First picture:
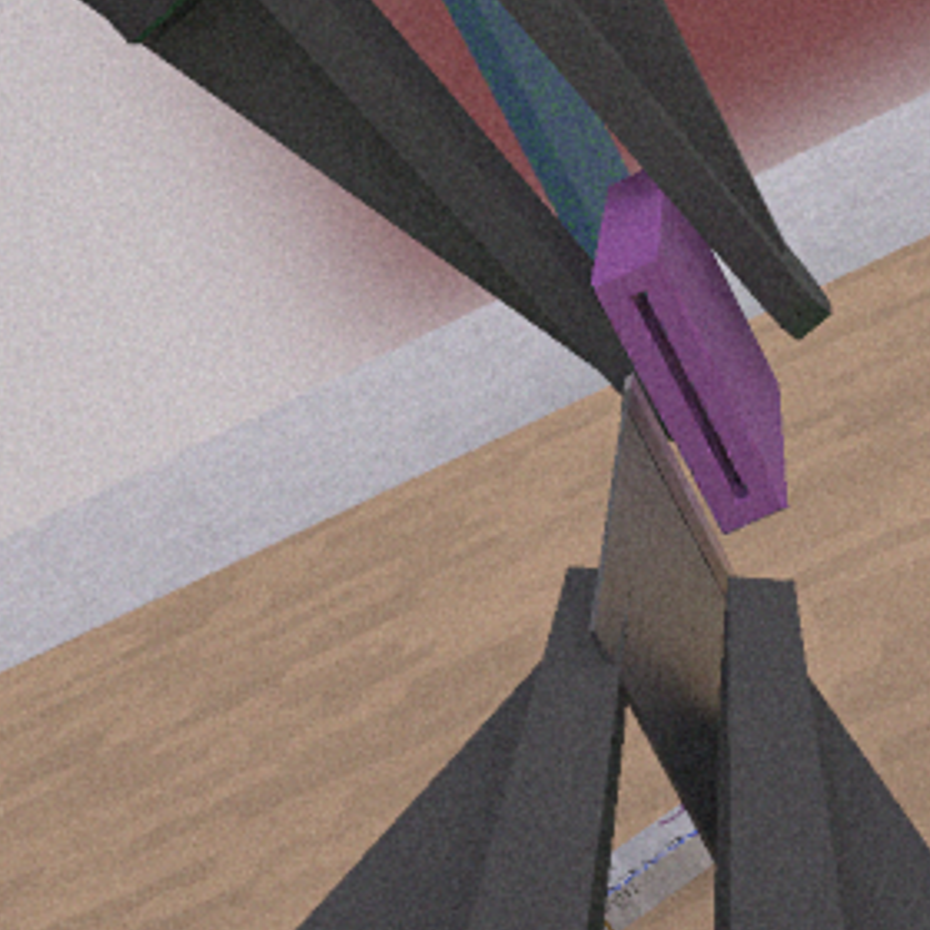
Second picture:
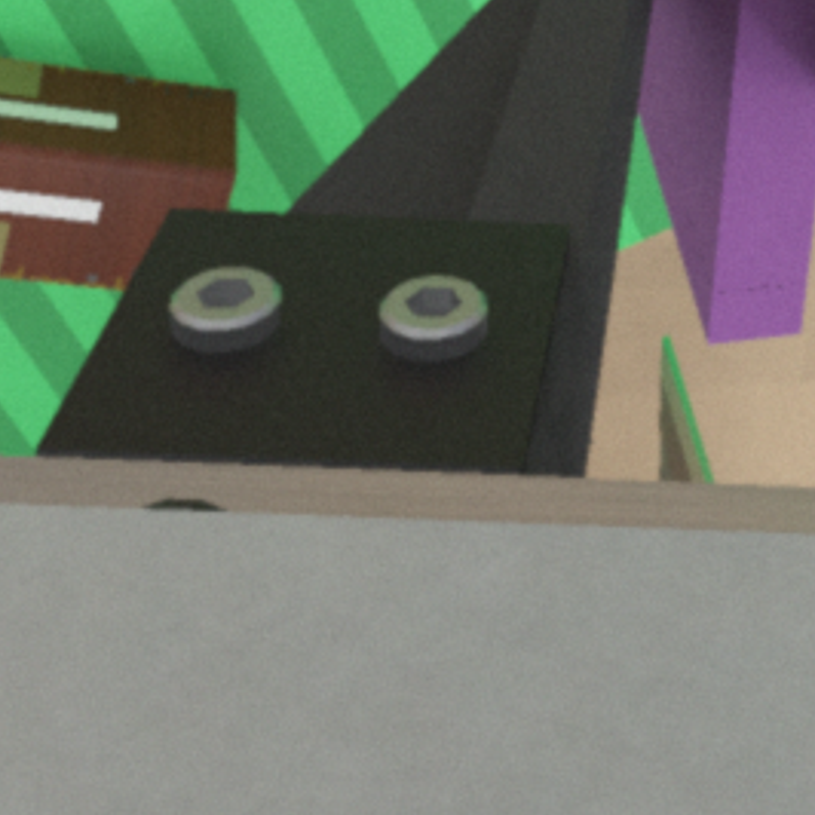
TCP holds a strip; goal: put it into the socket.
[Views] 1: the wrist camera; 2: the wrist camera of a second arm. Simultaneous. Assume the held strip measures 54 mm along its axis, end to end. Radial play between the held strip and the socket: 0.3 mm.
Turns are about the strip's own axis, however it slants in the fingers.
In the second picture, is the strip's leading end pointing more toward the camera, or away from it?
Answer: toward

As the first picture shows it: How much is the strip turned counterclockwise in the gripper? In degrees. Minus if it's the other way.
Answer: +29

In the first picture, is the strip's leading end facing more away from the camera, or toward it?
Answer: away

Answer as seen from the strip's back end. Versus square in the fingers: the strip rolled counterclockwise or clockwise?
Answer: counterclockwise
